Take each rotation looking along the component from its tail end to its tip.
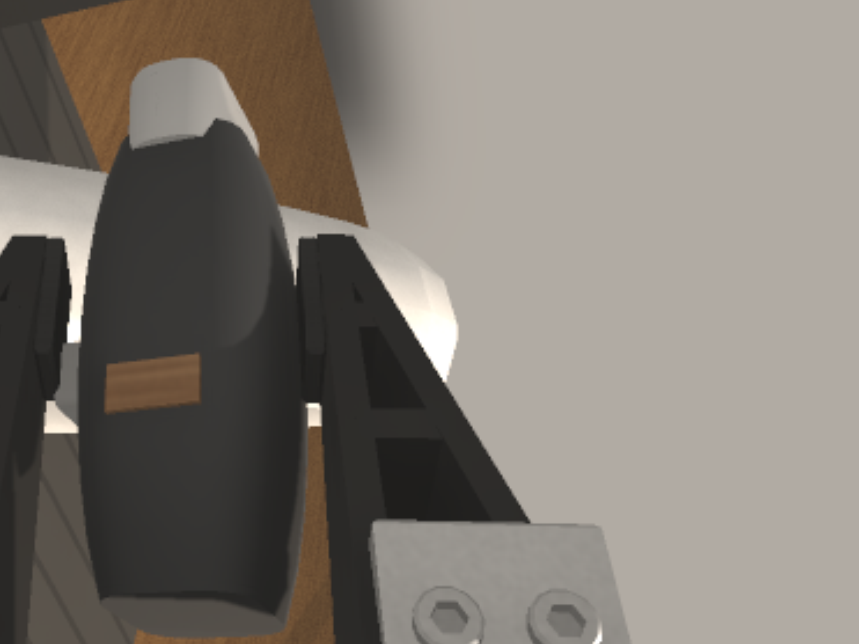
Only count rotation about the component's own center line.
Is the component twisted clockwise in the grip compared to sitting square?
no
